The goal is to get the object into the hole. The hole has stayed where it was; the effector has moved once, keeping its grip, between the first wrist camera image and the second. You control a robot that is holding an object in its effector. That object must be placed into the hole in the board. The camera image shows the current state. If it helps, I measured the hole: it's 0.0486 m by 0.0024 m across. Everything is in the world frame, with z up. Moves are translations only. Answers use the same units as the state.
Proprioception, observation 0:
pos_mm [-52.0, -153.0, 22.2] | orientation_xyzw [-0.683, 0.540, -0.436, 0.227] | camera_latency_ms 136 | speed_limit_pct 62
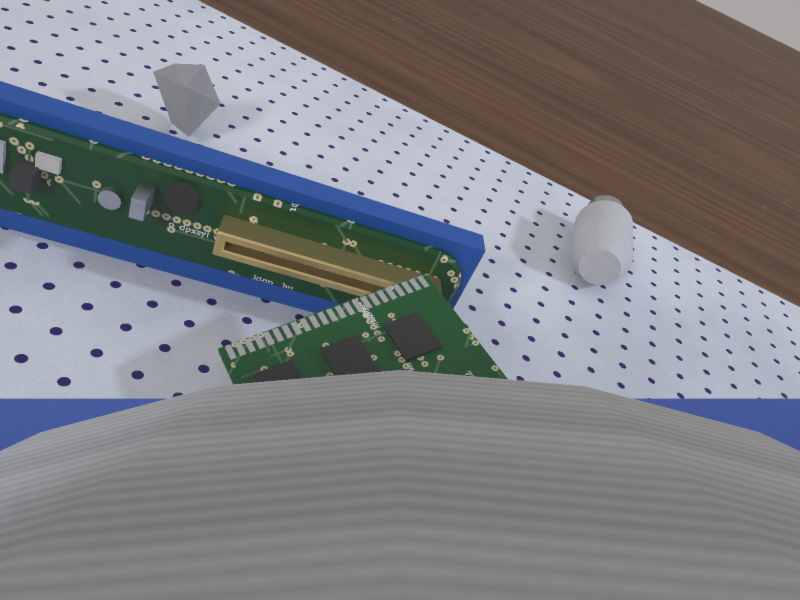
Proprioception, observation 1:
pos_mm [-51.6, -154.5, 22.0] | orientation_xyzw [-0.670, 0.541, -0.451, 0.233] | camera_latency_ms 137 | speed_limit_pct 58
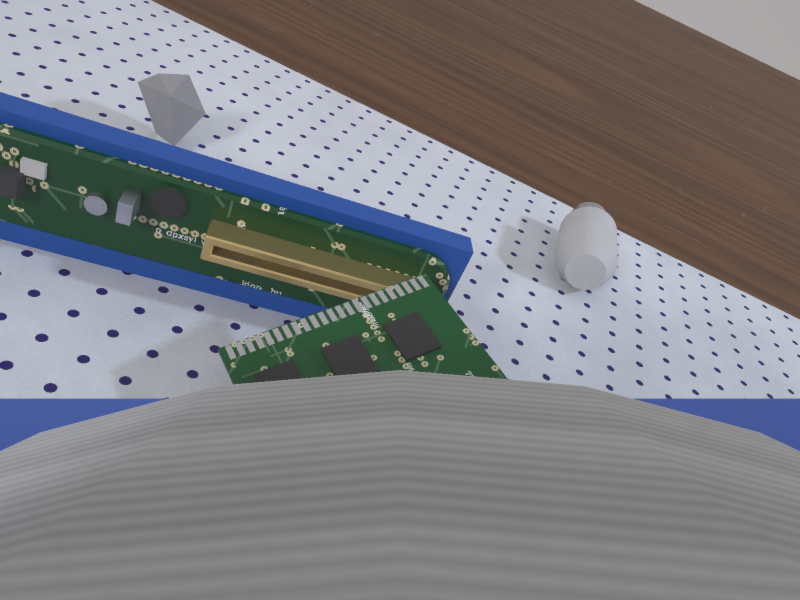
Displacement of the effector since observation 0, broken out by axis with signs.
[0.4, -1.5, -0.2]
